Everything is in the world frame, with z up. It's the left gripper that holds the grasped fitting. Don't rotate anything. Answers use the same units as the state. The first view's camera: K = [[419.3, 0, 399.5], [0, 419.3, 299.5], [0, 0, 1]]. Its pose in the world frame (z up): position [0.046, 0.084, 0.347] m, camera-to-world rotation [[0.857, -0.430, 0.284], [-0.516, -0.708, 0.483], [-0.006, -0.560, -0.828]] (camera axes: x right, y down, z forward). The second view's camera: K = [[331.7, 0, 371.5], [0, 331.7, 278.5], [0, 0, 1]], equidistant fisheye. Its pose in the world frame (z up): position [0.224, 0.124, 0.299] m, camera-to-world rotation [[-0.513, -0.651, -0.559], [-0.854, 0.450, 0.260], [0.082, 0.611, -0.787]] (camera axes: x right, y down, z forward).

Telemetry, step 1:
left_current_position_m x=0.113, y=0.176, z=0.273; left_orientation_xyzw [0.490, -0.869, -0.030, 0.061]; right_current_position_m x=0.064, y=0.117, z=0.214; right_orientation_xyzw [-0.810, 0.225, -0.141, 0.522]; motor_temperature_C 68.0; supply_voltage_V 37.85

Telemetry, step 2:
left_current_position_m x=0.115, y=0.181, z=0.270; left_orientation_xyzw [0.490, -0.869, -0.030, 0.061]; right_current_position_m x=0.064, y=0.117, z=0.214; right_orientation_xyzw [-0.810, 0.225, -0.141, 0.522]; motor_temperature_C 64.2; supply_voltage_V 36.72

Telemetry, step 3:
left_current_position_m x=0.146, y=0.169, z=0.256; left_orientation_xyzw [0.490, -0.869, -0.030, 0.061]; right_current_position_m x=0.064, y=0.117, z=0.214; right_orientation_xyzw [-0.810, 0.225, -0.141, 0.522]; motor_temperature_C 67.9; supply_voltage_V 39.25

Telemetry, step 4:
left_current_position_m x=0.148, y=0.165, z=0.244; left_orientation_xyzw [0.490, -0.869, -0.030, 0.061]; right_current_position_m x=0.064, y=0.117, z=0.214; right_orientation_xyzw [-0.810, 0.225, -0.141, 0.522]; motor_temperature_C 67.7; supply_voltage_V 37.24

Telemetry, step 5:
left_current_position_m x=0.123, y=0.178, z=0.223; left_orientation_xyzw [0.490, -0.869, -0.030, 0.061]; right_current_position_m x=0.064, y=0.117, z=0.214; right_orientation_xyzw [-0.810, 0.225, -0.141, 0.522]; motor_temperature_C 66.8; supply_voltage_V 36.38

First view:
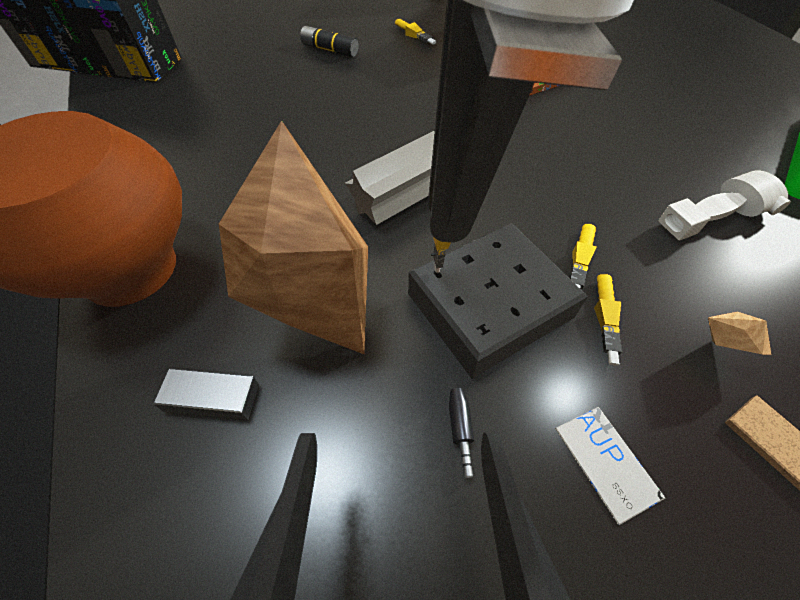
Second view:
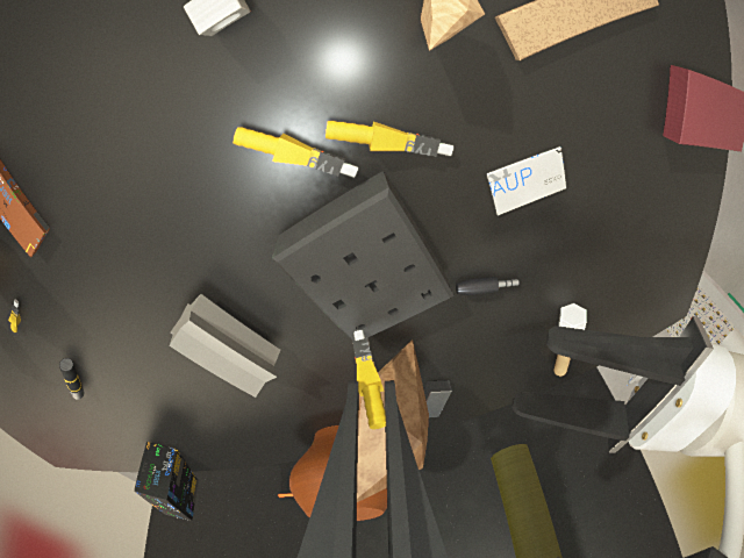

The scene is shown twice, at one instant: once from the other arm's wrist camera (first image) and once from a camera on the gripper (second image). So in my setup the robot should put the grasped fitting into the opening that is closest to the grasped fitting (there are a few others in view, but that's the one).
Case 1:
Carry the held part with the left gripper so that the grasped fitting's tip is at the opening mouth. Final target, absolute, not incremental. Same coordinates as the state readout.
x=0.123, y=0.177, z=0.220
